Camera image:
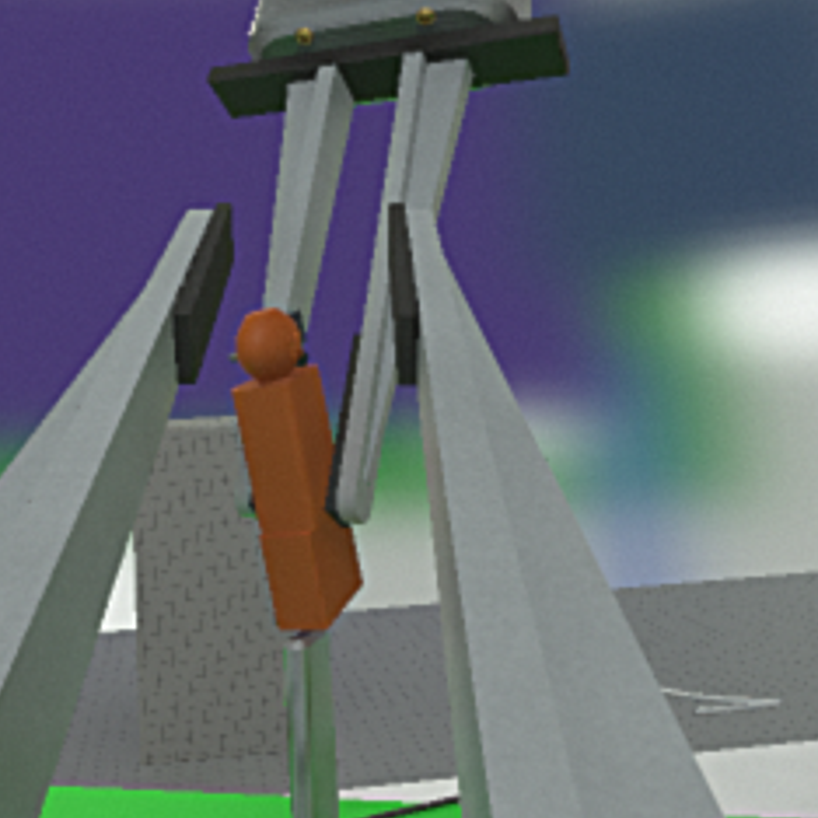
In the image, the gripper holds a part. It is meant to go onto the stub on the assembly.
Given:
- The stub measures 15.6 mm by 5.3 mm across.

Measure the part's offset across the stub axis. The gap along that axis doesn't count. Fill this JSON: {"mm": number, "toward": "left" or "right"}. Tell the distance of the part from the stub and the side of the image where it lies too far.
{"mm": 4, "toward": "right"}
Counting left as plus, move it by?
4 mm
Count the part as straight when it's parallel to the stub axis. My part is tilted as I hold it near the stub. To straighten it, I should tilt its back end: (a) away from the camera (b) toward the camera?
a
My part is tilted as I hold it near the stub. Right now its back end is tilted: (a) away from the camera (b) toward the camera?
b
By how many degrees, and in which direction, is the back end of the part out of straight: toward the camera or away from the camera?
9°, toward the camera
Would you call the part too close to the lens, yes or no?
No
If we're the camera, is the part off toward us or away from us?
away from us
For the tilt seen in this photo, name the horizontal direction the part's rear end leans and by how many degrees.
Left, 8°
